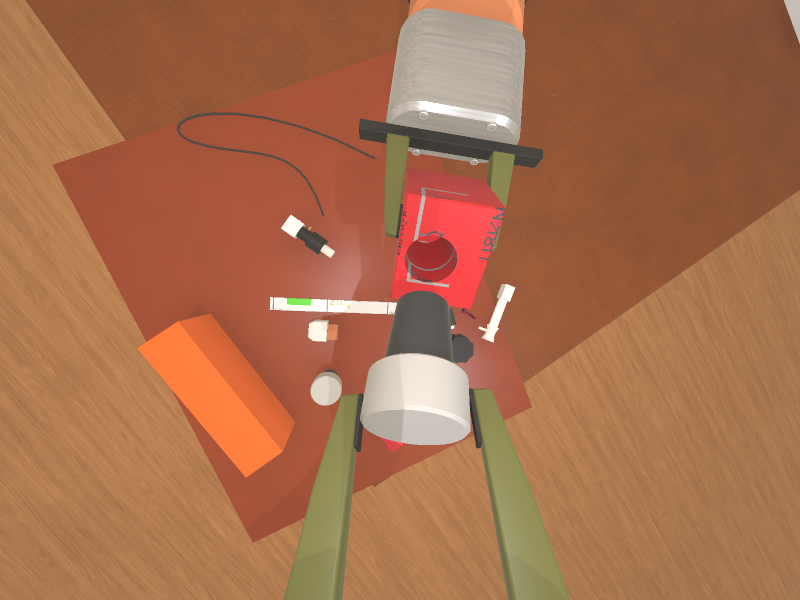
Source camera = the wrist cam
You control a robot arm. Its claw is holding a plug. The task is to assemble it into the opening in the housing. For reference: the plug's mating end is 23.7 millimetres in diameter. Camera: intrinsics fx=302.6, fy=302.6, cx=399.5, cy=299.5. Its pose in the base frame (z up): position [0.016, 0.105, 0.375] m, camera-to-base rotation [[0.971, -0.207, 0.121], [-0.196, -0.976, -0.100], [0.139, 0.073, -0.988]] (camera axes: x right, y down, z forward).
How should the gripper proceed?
Tilt the plug's back end 5° right and 14° to the near side, pivoting on its tip. Move the plug 4.9 mm right and 6.7 mm to the near side. Then push it straight in.
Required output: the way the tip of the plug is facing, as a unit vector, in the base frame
[0.33, 0.66, -0.68]
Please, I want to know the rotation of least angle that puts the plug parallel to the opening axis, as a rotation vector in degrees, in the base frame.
[-14, 6, -1]
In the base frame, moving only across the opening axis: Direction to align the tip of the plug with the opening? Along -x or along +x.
+x
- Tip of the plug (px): [422, 308]
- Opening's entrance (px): [430, 260]
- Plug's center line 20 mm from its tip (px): [419, 351]
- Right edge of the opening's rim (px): [457, 258]
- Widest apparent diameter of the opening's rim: 53 px
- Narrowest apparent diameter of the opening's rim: 47 px
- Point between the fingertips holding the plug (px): [415, 394]
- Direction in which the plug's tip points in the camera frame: [0.10, -0.76, 0.64]
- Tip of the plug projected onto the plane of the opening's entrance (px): [421, 273]
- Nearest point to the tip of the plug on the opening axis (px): [433, 293]
